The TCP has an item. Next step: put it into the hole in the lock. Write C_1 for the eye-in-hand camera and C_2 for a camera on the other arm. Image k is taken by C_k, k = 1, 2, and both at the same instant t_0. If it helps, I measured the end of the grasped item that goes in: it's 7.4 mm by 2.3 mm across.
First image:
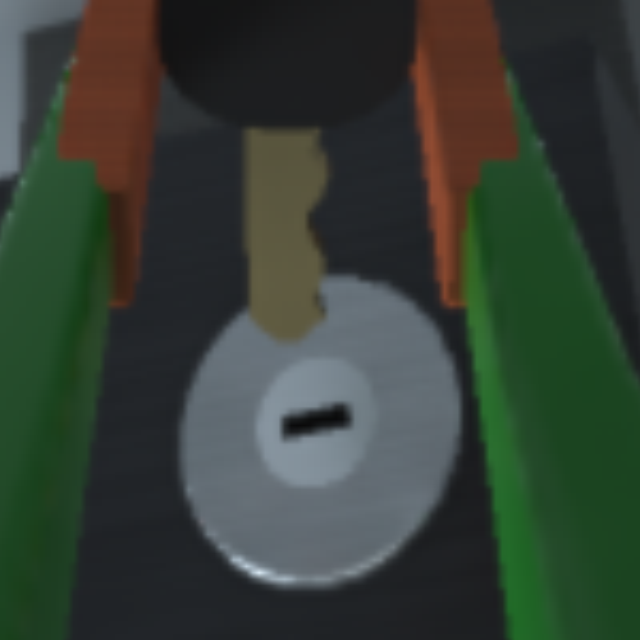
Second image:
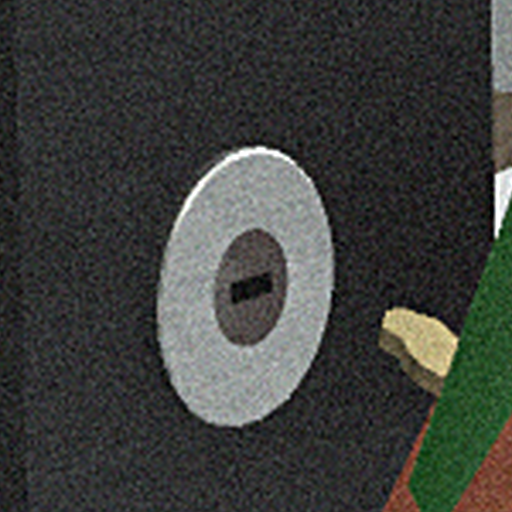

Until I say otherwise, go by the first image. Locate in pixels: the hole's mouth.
(316,421)
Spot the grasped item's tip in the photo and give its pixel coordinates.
(287,331)
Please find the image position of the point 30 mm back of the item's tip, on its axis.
(287,92)
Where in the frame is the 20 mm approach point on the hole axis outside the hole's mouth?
(246,351)
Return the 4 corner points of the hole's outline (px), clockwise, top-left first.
(281,415), (349,401), (351,426), (283,440)
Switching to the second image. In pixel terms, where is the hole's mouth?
(251,287)
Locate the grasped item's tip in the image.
(393,319)
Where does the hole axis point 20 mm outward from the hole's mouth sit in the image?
(391,311)
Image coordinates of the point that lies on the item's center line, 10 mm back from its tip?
(441,367)
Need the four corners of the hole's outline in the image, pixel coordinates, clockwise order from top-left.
(229,283), (271,270), (272,292), (229,305)
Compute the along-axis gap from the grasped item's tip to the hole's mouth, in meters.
0.0247 m
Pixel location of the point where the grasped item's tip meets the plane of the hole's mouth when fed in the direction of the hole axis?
(216,289)
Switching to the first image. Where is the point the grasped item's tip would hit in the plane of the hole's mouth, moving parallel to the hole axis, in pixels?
(372,419)
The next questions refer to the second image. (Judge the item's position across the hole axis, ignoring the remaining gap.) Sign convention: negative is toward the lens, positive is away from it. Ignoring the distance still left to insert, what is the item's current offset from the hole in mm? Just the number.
-6.2
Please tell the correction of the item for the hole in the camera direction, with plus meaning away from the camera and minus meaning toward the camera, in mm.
+6.2 mm
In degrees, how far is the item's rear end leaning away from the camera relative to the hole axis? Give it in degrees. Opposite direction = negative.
-16
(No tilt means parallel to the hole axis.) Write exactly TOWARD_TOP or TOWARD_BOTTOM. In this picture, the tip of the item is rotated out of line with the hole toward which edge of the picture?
TOWARD_TOP
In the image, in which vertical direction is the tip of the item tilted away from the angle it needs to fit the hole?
Up
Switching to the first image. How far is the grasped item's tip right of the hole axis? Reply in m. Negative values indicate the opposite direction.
0.0062
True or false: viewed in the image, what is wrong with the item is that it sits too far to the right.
True
